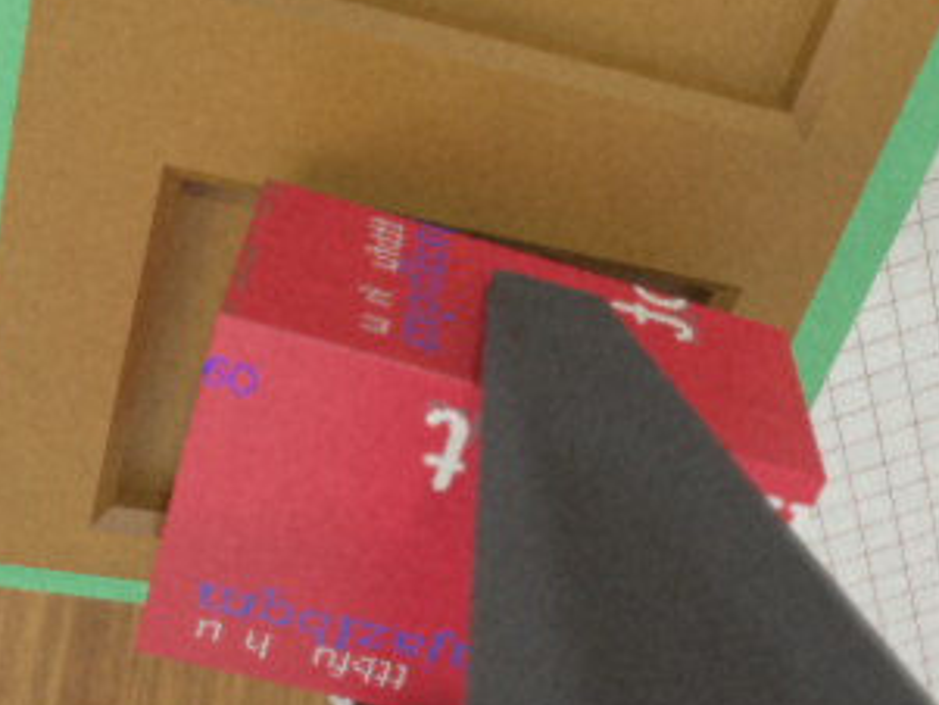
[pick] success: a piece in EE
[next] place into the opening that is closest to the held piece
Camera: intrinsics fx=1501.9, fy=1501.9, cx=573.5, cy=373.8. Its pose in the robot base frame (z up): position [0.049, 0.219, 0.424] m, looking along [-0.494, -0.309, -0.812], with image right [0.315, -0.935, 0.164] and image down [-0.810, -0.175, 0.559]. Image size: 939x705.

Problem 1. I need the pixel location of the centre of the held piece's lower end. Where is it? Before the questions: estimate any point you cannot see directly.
(477, 409)
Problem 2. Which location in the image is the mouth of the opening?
(412, 410)
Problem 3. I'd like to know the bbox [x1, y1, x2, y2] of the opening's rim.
[111, 187, 718, 586]
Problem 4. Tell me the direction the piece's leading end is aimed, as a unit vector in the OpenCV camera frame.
[-0.02, -0.54, 0.84]
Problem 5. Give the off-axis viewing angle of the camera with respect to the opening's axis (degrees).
35.7 degrees
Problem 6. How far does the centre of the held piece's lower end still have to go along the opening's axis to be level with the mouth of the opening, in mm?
6.2 mm
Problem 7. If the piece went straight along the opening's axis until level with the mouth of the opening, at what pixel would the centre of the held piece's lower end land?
(470, 375)
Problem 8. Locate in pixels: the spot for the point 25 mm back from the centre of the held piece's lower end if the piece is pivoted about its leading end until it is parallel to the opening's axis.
(509, 573)
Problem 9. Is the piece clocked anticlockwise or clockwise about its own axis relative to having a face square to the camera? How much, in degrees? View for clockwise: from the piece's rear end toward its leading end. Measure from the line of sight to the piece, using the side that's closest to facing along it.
Clockwise, 14.6 degrees
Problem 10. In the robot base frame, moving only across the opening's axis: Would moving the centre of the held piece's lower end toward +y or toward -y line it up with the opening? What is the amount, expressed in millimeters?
+y, 4.8 mm
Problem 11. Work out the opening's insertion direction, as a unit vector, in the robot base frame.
[0.00, 0.00, -1.00]
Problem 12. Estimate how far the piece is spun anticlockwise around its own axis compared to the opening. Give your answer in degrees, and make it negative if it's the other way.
-0.7
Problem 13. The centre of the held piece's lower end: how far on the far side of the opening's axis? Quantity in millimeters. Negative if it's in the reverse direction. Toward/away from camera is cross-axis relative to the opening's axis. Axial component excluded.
-3.2
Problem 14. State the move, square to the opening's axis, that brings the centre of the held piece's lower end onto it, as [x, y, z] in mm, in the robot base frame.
[-5.6, 4.8, 0.0]
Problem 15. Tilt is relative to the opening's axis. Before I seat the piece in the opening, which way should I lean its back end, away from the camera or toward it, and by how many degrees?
Away from the camera, by 2.6 degrees.
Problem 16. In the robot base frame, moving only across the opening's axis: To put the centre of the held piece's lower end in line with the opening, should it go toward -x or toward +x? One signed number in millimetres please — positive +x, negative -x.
-5.6
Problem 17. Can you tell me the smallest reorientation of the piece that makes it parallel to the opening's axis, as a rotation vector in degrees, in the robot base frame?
[8, 1, 0]
